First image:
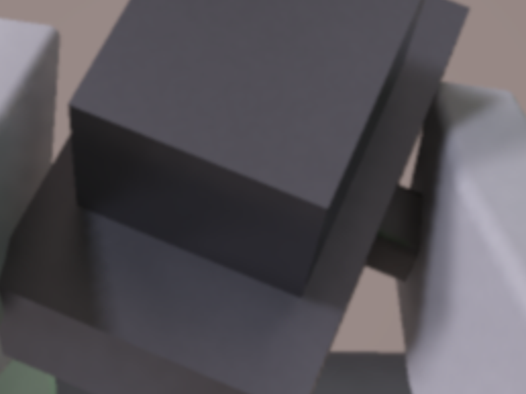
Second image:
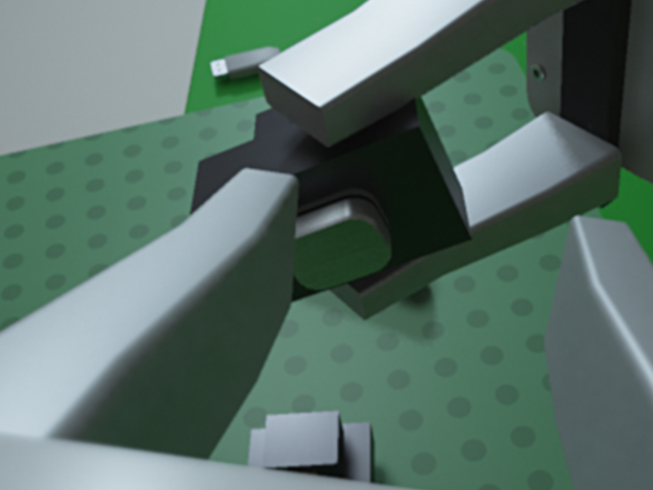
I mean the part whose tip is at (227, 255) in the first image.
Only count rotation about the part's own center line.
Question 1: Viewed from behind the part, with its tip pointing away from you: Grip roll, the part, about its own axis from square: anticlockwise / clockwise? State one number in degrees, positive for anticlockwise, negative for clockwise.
-16

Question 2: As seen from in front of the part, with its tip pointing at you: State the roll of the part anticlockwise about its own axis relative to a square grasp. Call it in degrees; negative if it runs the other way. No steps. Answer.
+16

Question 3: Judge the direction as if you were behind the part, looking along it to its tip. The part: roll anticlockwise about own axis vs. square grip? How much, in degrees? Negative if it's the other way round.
-16
